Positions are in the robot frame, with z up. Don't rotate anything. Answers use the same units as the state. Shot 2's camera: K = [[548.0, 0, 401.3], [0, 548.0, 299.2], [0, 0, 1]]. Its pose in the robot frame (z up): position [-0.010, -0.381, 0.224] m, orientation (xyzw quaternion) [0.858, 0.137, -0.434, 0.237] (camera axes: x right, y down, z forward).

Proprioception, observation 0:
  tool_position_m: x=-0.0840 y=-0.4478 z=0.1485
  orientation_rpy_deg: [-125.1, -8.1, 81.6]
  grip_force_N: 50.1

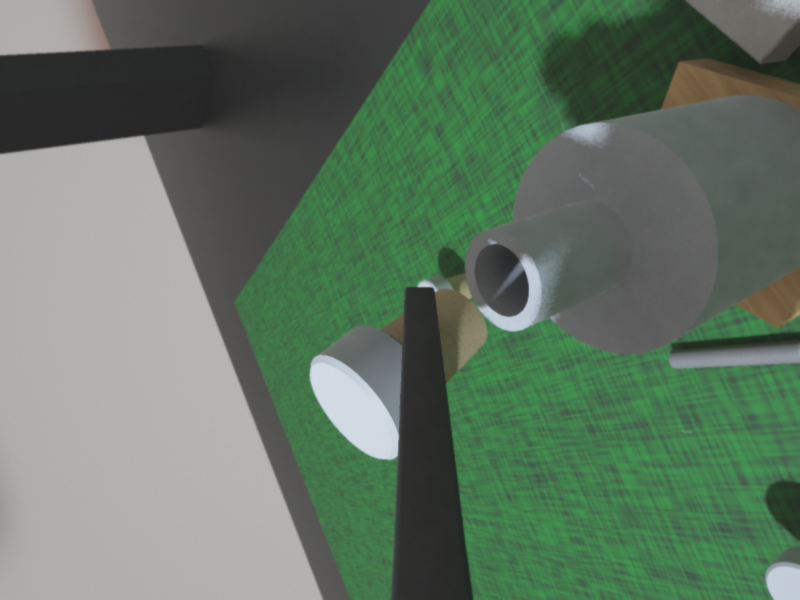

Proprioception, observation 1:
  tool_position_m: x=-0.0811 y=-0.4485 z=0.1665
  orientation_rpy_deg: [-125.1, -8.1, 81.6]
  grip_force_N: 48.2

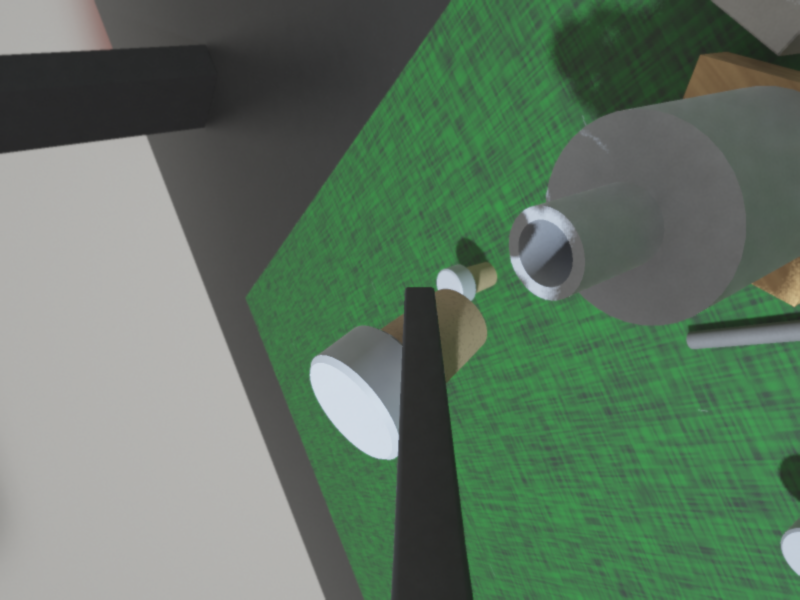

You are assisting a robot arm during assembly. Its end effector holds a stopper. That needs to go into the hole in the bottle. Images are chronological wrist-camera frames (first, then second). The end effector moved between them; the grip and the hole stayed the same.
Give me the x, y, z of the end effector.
x=-0.0811 y=-0.4485 z=0.1665

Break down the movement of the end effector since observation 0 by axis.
x=0.0029 y=-0.0007 z=0.0180

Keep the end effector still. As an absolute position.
x=-0.0811 y=-0.4485 z=0.1665

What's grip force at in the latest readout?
48.2 N
